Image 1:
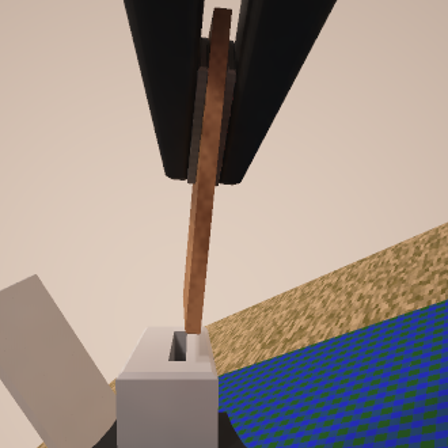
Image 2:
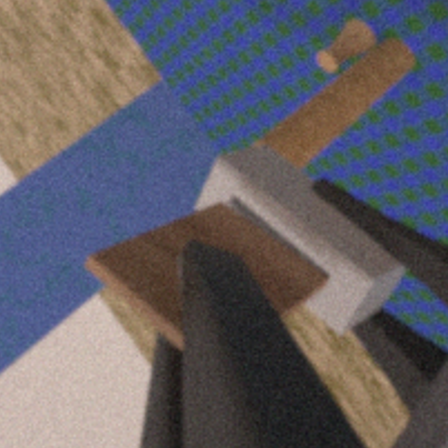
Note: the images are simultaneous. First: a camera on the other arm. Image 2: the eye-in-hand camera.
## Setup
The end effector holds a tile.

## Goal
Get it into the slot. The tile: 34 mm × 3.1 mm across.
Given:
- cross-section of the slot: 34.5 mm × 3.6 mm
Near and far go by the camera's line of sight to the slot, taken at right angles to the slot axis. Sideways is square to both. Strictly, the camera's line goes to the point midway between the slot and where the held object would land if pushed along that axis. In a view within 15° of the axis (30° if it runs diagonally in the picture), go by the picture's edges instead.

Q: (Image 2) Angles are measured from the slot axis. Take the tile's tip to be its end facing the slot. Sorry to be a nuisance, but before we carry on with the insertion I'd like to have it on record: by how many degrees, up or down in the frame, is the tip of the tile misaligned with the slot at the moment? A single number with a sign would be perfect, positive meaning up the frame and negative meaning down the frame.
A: +2.7°
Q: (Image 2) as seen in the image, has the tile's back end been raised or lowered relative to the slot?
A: it's been lowered.
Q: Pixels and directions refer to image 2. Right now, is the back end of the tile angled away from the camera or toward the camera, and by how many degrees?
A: Toward the camera, 7.5 degrees
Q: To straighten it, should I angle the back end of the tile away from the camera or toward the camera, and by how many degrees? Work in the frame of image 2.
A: Away from the camera, 7.5 degrees
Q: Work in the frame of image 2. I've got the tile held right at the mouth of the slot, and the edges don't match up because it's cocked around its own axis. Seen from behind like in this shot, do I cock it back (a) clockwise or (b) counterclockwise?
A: a
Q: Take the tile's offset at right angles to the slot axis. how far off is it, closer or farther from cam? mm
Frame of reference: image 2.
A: closer, 4 mm
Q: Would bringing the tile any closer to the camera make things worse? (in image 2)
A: Yes
